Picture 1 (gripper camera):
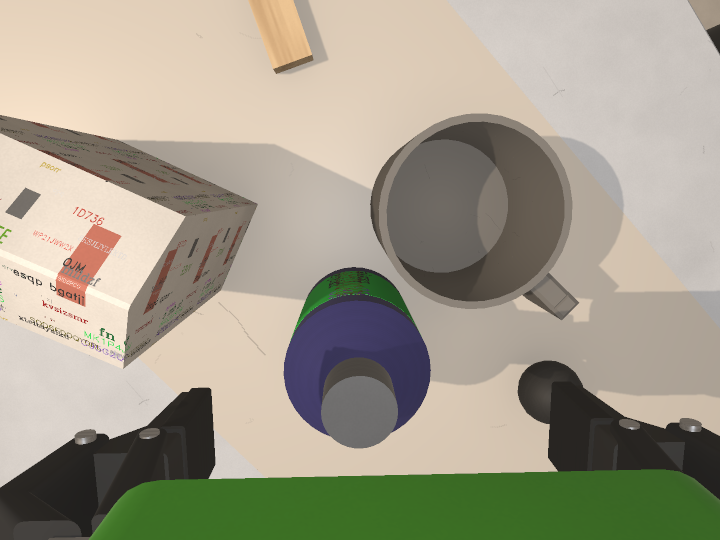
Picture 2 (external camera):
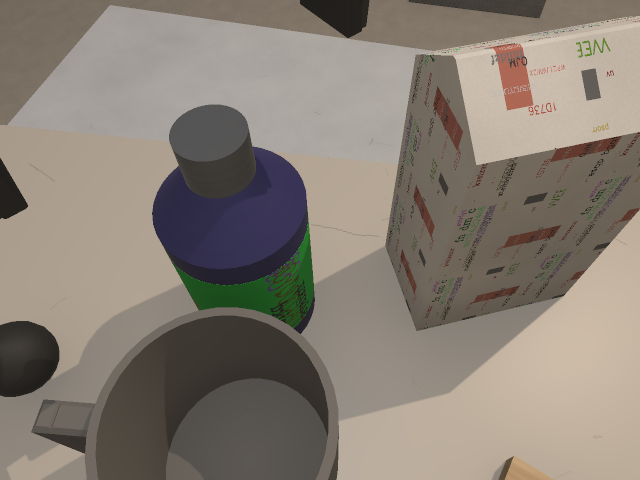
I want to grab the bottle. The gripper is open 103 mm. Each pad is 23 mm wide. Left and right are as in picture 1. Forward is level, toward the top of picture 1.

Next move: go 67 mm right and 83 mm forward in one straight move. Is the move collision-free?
Yes.
